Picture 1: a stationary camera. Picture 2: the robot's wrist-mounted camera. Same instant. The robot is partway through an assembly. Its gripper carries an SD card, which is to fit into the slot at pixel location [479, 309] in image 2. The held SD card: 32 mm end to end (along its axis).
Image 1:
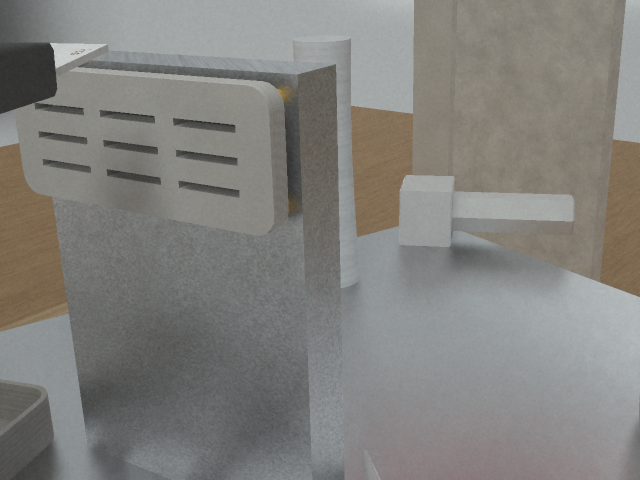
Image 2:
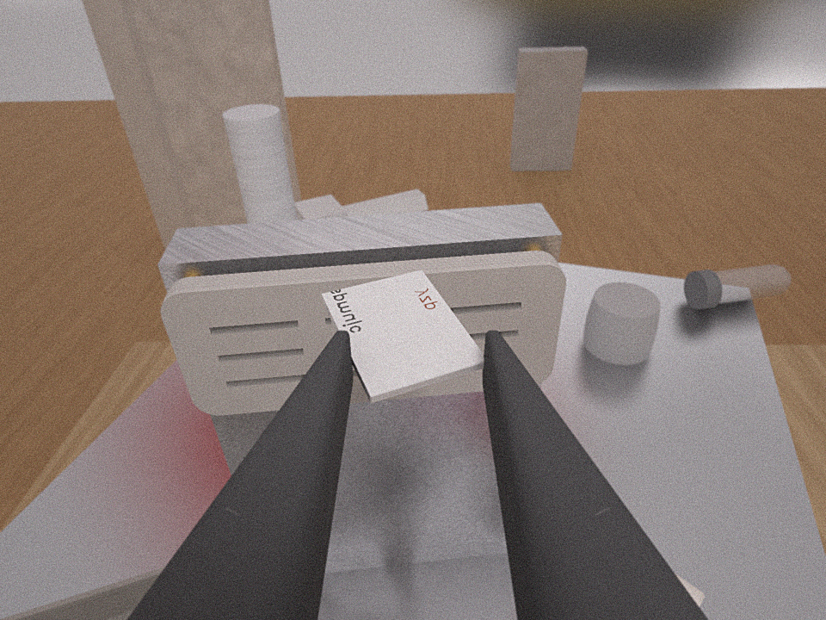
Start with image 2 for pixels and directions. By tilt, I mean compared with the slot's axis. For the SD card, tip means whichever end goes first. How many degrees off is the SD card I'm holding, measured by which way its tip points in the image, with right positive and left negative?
-16°
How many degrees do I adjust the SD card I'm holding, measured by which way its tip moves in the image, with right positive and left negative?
16°
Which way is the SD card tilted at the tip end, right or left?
Left
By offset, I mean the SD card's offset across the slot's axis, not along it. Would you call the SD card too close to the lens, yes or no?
Yes
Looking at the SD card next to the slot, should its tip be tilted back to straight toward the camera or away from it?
Its tip should be tilted back away from the camera.
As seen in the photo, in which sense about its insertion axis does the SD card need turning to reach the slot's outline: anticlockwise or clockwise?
anticlockwise
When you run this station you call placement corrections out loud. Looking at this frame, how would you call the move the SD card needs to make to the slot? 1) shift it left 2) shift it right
2
